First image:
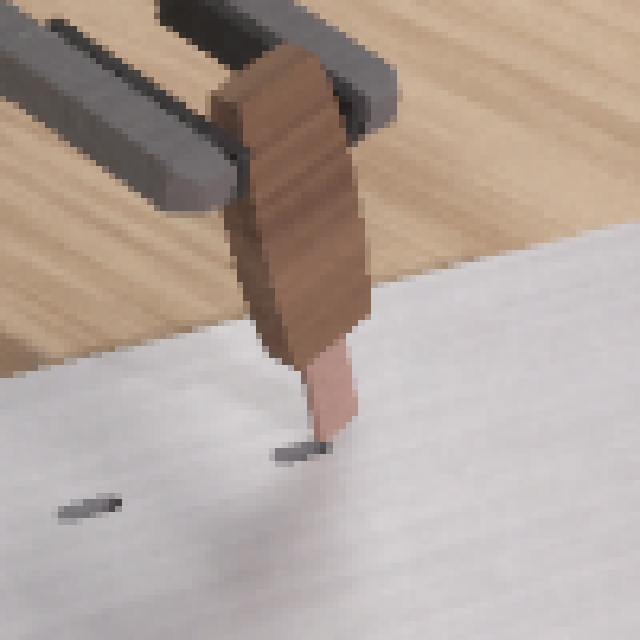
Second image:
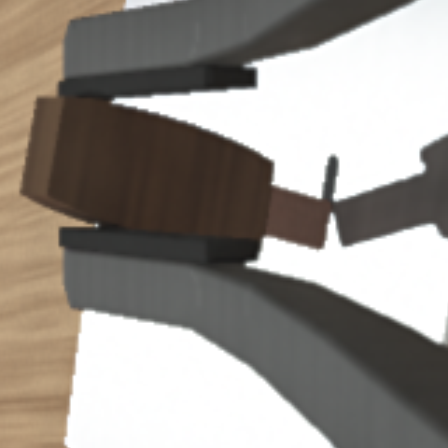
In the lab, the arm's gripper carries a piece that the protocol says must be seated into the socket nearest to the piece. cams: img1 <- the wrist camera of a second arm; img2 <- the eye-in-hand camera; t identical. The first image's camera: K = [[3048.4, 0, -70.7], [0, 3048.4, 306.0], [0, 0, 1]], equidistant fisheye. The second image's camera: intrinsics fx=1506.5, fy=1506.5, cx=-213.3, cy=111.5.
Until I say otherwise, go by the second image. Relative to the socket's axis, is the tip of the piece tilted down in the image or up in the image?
down
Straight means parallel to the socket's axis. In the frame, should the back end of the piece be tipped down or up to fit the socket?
down
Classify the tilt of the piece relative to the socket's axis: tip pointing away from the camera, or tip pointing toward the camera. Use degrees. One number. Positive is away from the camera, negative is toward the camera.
13
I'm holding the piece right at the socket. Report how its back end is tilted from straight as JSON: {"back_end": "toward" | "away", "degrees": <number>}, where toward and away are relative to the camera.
{"back_end": "toward", "degrees": 13}
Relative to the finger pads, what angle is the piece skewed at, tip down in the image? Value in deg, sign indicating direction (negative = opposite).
12
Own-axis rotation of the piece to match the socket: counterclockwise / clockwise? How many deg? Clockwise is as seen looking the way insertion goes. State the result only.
clockwise, 15 deg
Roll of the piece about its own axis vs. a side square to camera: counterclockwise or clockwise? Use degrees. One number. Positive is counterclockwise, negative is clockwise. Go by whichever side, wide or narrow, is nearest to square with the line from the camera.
10
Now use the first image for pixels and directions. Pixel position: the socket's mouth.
(302, 450)
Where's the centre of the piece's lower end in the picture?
(337, 425)
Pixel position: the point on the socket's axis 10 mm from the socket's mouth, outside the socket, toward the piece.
(320, 347)
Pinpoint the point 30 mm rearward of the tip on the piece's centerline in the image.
(268, 101)
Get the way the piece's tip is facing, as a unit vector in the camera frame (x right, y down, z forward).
[0.24, 0.78, 0.58]
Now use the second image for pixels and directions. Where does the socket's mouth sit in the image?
(329, 183)
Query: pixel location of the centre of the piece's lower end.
(323, 225)
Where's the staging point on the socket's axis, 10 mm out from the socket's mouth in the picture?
(231, 183)
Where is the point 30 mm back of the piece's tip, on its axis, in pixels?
(65, 152)
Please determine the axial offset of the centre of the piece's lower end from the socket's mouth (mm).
0.7 mm
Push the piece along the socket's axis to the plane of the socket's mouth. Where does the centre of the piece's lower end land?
(330, 225)
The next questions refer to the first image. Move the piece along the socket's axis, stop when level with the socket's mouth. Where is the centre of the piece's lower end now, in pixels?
(336, 432)
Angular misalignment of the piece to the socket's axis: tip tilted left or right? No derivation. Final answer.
right
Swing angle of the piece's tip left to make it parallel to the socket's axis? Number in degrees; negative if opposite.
17
